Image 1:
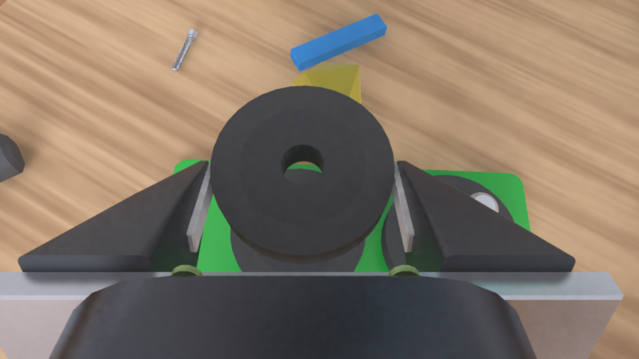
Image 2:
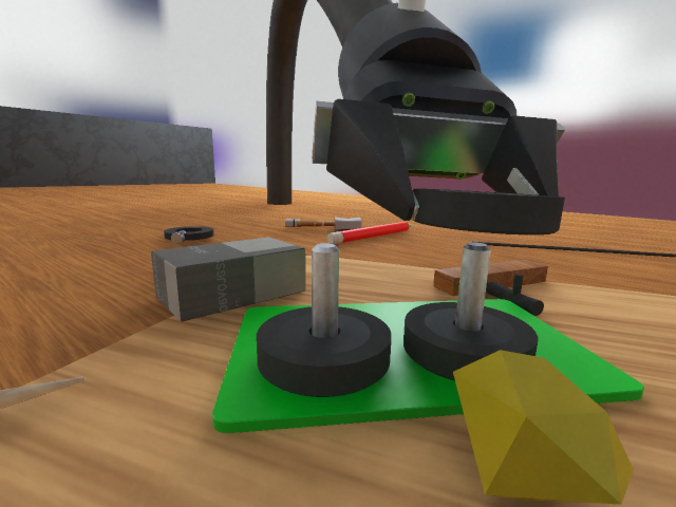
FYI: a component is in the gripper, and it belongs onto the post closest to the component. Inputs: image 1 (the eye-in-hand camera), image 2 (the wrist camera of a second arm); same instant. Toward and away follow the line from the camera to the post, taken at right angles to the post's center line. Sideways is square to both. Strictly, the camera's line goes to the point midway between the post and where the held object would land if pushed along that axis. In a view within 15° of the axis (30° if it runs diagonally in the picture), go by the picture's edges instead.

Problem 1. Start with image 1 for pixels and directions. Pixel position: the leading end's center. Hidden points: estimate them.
[303, 179]

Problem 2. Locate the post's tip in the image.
[298, 197]

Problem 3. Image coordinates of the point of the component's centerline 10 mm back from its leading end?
[302, 165]

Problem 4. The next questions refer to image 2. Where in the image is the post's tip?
[477, 244]

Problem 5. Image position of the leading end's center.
[480, 224]

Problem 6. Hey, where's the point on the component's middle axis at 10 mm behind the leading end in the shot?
[484, 194]

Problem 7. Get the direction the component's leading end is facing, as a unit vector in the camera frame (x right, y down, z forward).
[-0.05, 0.97, 0.22]

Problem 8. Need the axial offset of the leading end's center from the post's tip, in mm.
7.3 mm

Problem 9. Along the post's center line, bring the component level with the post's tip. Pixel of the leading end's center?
[477, 245]

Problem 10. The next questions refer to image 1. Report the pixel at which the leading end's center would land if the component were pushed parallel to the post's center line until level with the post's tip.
[303, 190]

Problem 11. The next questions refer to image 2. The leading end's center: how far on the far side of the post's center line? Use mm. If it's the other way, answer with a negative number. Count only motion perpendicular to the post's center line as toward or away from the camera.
-2.7

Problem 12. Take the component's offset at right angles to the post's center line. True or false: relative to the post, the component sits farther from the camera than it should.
False

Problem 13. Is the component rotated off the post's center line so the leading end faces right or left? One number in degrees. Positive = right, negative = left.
-1

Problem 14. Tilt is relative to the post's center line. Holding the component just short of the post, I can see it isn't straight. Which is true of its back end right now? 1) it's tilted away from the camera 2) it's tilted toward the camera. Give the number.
1

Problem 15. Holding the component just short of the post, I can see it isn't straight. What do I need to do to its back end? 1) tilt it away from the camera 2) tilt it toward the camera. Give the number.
2
